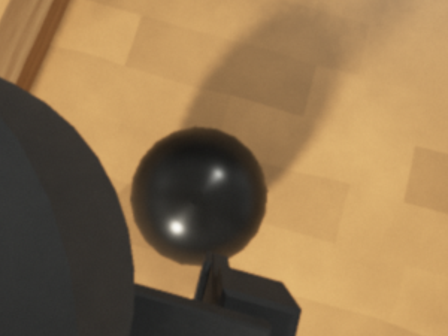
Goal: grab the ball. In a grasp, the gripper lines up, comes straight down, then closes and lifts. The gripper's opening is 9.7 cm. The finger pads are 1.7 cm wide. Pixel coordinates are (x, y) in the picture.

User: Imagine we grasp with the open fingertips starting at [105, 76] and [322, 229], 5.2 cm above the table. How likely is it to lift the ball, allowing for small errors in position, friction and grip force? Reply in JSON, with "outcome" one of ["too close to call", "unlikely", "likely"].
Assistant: {"outcome": "unlikely"}
